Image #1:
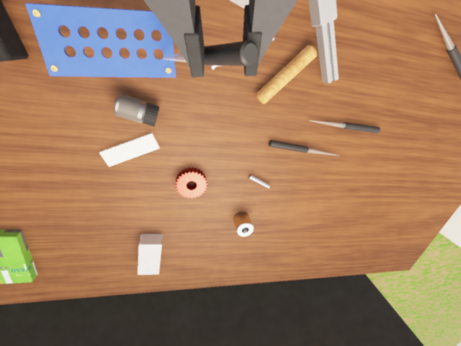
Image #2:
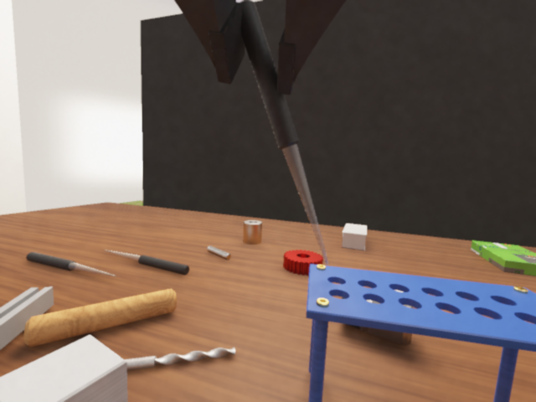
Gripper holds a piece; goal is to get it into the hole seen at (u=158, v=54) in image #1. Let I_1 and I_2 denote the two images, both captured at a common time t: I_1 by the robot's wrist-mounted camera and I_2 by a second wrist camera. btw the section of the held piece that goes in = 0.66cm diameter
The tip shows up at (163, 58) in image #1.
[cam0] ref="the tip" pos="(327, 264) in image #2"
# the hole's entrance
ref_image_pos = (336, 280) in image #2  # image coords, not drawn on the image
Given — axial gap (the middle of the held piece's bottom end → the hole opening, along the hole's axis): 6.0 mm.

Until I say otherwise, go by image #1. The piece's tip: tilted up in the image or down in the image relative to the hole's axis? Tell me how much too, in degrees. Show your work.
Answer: Tip at (163, 58)
50 mm back along its center line: (188, 56)
If it were straight, that would be at (158, 61)
The difference has a component of 4.2 px up in the image
At about 1.89 px/mm, that's 4.2 / 1.89 = 2.2 mm
Its rear end leans asin(2.2 / 50) = 3° that way, so its tip points down in the image
=> Down, 3 degrees
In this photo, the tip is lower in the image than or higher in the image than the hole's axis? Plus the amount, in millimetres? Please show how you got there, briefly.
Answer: Tip at (163, 58), hole at (158, 54)
Gap along the axis ≈ 6.0 mm
Pushed straight in, it lands at (164, 58)
Its miss has a component of 3.9 px down in the image
Scale that way ≈ 1.42 px/mm
Offset = 3.9 / 1.42 = 2.7 mm
=> Lower, 2.7 mm
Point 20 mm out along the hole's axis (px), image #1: (156, 54)
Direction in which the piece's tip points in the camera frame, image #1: [-0.53, -0.38, 0.76]
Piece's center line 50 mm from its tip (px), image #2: (292, 156)
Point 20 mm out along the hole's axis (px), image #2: (340, 235)
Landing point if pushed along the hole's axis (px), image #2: (326, 276)
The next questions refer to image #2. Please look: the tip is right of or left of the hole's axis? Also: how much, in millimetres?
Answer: Left, 4.4 mm
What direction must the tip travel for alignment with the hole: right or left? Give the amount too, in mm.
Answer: Right, 4.4 mm
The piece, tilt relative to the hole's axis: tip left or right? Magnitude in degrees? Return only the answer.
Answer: Right, 21 degrees
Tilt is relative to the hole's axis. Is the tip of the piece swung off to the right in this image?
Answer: Yes.
